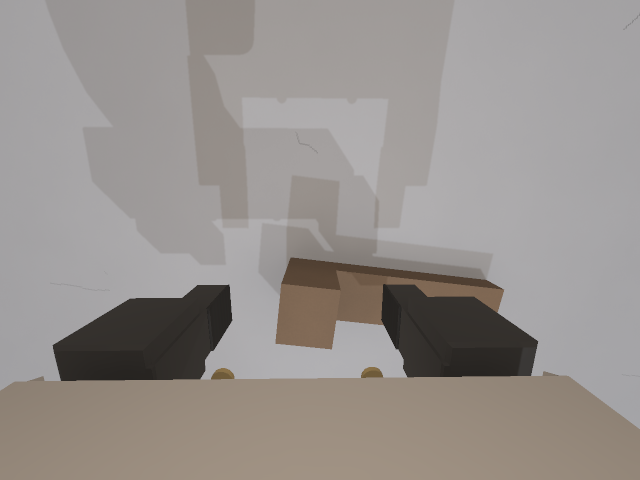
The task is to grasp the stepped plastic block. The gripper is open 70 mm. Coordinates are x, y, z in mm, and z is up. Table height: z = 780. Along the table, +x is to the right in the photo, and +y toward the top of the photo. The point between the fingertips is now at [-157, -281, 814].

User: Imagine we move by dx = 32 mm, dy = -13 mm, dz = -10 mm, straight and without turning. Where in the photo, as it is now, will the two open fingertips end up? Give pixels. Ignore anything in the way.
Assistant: [302, 316] and [437, 316]

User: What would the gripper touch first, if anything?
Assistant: The stepped plastic block

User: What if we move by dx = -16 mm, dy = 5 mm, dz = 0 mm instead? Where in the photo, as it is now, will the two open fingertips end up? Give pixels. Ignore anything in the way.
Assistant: [195, 292] and [348, 292]

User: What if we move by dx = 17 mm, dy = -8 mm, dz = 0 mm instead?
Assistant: [269, 318] and [417, 317]

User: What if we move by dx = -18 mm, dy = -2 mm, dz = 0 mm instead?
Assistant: [192, 307] and [343, 307]
